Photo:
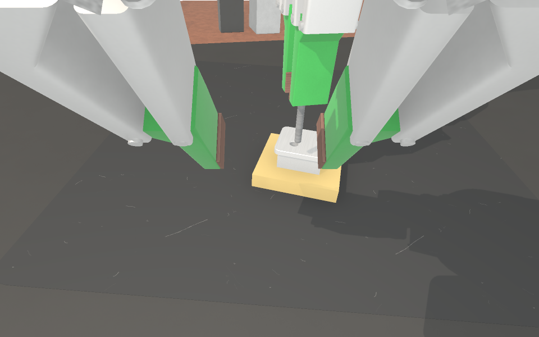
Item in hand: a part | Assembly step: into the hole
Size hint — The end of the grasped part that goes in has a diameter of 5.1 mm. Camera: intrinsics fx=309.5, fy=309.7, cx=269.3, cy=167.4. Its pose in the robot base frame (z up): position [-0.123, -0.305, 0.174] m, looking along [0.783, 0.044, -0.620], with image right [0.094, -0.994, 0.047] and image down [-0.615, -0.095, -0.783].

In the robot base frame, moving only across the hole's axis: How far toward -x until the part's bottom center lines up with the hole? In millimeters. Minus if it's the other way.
-21.3
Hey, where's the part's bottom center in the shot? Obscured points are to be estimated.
(297, 142)
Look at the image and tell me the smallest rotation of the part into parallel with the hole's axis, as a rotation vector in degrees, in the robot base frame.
[1, 0, 0]
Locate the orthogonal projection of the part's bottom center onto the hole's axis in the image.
(296, 127)
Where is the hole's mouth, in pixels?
(294, 143)
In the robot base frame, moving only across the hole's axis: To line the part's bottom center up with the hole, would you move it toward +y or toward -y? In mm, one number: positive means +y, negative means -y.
1.8
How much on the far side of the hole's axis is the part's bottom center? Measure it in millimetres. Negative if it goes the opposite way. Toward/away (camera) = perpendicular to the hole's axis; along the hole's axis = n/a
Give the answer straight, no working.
-21.2
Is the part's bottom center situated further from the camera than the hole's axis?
no
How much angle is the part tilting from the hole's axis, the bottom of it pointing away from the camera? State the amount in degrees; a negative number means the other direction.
0.4
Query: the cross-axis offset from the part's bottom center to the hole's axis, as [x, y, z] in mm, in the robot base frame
[21.3, 1.8, 0.0]
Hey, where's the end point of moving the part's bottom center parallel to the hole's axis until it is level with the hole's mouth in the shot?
(295, 158)
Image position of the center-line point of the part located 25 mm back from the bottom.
(300, 112)
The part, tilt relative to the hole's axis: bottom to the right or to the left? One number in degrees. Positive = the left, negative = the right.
-1.0
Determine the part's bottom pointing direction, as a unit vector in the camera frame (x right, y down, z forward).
[-0.03, 0.78, 0.62]
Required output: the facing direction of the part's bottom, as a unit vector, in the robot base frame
[0.01, -0.02, -1.00]
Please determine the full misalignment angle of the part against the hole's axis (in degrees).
1.0 degrees
